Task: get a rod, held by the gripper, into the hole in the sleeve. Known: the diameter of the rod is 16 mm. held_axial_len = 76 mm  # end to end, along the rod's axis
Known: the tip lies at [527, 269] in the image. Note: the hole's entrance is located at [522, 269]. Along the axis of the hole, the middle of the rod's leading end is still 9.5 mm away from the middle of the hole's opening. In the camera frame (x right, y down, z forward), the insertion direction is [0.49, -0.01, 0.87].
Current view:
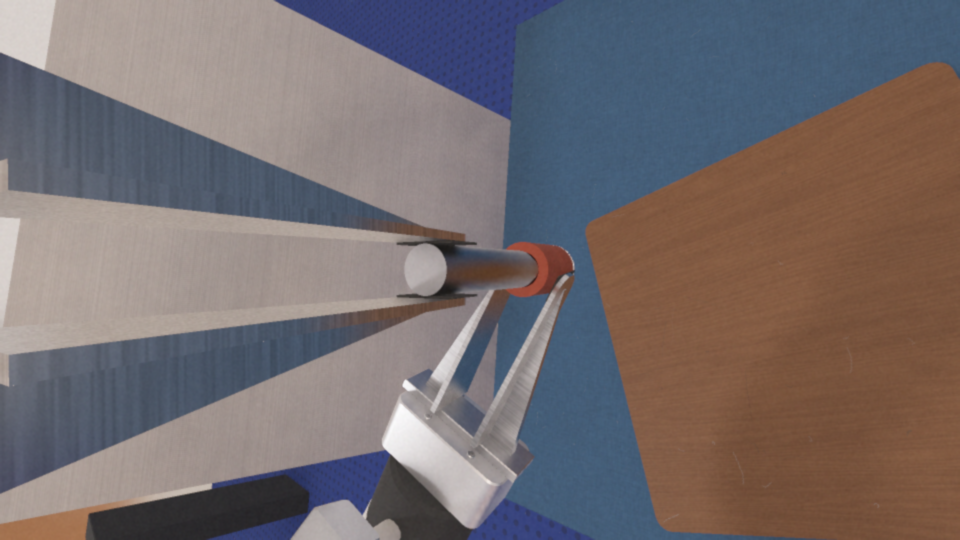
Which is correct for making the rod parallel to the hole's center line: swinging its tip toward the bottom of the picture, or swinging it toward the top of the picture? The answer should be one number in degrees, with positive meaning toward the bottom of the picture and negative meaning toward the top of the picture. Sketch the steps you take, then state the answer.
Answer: Tip at [527, 269]
50 mm back along its center line: [469, 269]
If it were straight, that would be at [471, 270]
The difference has a component of 0.8 px toward the top of the picture
At about 2.82 px/mm, that's 0.8 / 2.82 = 0.3 mm
Its back end leans asin(0.3 / 50) = 0° that way
Answer: 0
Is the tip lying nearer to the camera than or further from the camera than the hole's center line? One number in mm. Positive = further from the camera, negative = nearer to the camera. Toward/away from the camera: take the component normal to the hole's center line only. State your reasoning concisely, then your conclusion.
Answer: Tip at [527, 269], hole at [522, 269]
Gap along the axis ≈ 9.5 mm
Pushed straight in, it lands at [535, 268]
Its miss has a component of 13.4 px nearer to the camera
Scale that way ≈ 1.96 px/mm
Offset = 13.4 / 1.96 = 6.8 mm
Answer: -6.8
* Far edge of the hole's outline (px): [506, 269]
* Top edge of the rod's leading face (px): [527, 257]
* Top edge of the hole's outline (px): [521, 251]
